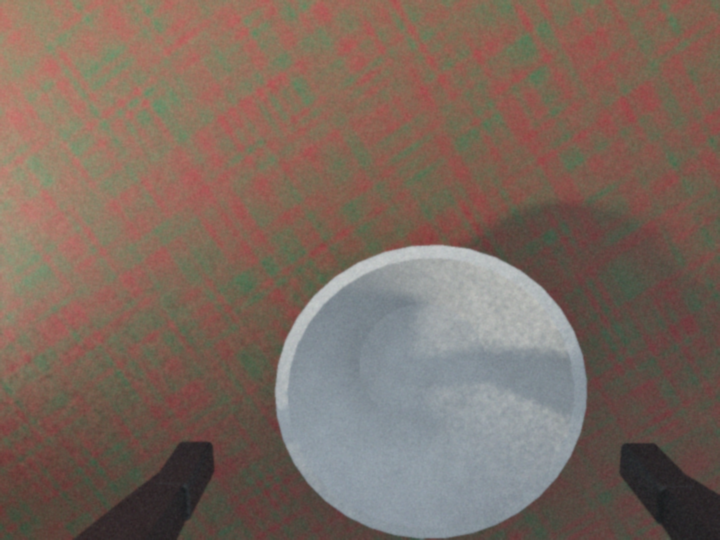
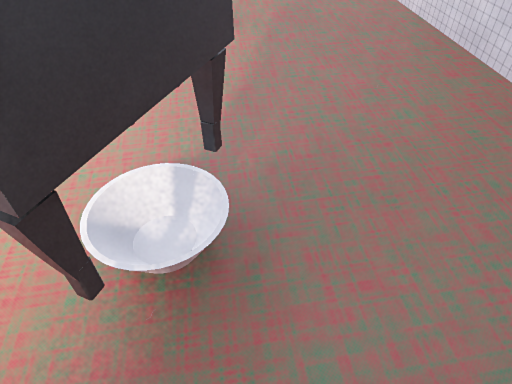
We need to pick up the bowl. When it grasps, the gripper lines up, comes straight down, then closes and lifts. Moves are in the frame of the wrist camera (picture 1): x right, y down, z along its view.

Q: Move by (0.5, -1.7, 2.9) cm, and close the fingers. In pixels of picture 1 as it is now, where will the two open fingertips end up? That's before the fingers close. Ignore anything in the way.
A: (253, 375) and (596, 375)

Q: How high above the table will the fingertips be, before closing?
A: 1.4 cm

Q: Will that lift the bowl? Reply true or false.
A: true

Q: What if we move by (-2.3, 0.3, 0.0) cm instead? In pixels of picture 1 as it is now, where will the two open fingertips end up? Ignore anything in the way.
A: (129, 468) and (532, 470)

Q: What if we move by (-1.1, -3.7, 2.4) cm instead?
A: (198, 316) and (550, 315)

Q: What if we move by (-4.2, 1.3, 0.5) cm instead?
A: (70, 497) and (460, 499)

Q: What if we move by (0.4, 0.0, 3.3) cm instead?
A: (250, 426) and (586, 426)
